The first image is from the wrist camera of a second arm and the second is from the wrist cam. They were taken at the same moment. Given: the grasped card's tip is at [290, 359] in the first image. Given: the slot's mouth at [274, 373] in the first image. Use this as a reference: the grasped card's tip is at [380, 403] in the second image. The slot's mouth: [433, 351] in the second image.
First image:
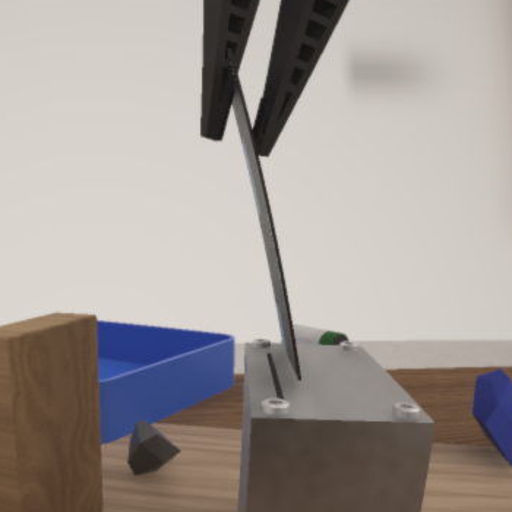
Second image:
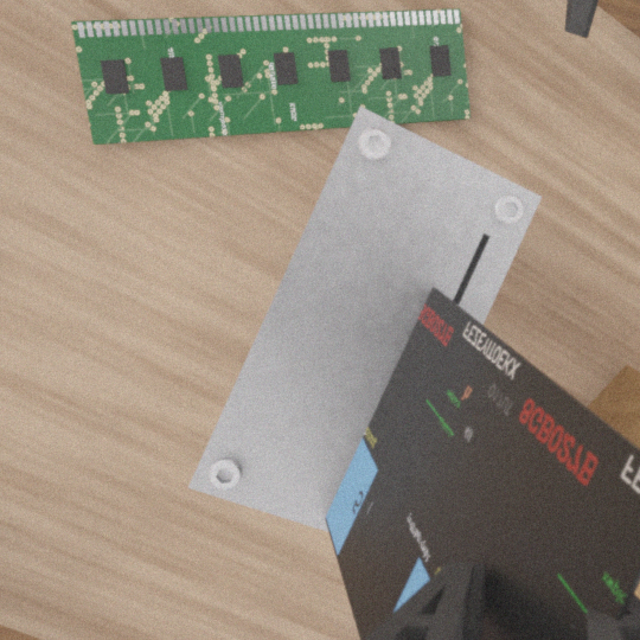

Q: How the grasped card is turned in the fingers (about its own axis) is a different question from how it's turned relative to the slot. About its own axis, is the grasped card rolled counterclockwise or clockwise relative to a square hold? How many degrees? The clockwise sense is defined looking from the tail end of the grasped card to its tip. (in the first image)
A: clockwise, 28°

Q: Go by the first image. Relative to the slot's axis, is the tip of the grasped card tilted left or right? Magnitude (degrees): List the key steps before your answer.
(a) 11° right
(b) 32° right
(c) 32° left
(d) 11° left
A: Tip at [290, 359]
50 mm back along its center line: [259, 192]
If it were straight, that would be at [293, 189]
The difference has a component of 34.3 px left
At about 3.45 px/mm, that's 34.3 / 3.45 = 9.9 mm
Its tail end leans asin(9.9 / 50) = 11° that way, so its tip points right
Final answer: a

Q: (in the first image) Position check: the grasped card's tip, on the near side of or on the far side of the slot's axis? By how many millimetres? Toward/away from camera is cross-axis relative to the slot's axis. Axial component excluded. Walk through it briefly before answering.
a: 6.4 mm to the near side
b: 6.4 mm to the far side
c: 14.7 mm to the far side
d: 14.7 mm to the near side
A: The first image: tip at [290, 359], slot at [274, 373]
The second image: tip at [380, 403], slot at [433, 351]
Let g be the gap along the axis, d the offset away from the first image's camera, and s the offset to the right in the first image
s ≈ 4.6 mm
In the first image it looks 4.4 mm out along the axis: 0.97 g + 0.24 d = 4.4
In the second image it looks -14.7 mm across the axis (right is positive): -0.83 d - 0.55 s = -14.7
Solving: g = 0.9 mm, d = 14.7 mm
Final answer: c

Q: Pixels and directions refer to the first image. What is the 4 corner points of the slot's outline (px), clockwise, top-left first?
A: [266, 353], [271, 353], [284, 401], [277, 400]

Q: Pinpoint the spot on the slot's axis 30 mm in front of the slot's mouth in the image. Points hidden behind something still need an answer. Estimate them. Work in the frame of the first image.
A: [277, 264]

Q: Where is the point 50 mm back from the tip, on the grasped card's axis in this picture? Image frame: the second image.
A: [455, 532]

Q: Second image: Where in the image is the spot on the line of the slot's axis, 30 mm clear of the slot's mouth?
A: [454, 390]

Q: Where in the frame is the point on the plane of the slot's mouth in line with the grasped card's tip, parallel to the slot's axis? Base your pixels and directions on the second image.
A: [379, 402]

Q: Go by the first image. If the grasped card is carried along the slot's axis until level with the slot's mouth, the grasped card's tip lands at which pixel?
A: [290, 362]

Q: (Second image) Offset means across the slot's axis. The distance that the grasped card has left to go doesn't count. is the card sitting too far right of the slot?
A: no
